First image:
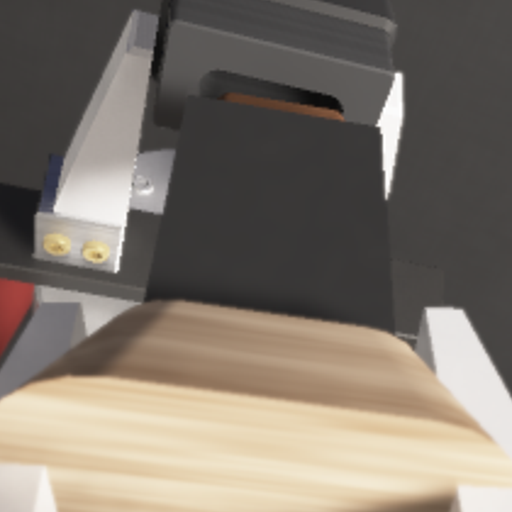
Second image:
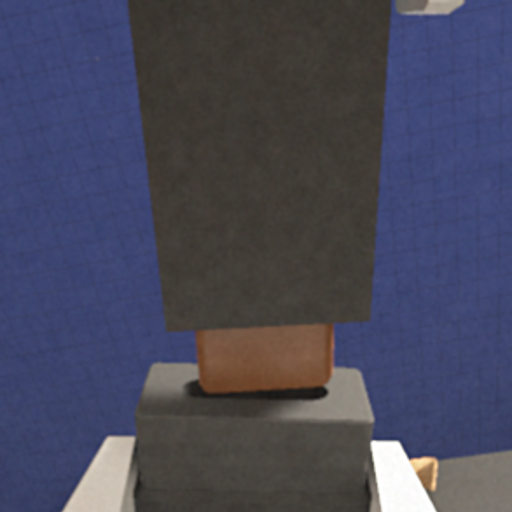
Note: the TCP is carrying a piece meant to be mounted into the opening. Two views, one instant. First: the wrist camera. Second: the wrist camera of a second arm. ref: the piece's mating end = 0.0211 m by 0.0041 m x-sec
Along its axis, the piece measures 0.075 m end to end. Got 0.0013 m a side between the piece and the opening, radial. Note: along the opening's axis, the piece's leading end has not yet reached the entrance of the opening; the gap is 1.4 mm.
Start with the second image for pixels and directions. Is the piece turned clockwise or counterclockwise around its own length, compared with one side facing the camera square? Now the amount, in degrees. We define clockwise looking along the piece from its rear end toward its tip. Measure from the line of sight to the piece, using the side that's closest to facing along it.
Counterclockwise, 5°
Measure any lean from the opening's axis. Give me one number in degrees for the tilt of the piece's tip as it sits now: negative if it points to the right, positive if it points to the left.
-3°
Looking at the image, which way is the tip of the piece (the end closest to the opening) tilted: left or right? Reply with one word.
right
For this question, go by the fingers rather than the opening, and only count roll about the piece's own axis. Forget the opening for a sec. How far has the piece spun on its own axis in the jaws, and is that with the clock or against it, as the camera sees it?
7 degrees with the clock
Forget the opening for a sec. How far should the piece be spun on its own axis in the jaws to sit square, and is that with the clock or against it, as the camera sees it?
7 degrees against the clock
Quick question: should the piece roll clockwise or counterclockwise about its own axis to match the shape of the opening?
Clockwise
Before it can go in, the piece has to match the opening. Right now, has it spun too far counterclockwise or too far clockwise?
counterclockwise
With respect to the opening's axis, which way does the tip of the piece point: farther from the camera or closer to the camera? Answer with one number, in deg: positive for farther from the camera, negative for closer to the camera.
-1
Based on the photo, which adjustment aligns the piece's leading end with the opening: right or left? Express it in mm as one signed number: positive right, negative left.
-2
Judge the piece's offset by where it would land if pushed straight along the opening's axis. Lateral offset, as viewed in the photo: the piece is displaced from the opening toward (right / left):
Right
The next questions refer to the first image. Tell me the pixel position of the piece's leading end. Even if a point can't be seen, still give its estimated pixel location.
(280, 112)
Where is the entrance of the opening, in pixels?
(271, 100)
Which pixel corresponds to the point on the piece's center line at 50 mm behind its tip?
(264, 333)
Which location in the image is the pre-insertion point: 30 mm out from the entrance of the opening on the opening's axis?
(271, 222)
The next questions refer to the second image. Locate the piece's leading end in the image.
(266, 384)
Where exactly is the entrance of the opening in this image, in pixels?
(255, 389)
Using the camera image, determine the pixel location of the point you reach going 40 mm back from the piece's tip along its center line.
(258, 89)
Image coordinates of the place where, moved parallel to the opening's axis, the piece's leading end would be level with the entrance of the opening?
(266, 392)
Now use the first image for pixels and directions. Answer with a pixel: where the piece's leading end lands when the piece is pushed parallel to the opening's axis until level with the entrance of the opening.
(280, 107)
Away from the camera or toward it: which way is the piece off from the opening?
away
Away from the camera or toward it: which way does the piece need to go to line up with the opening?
toward
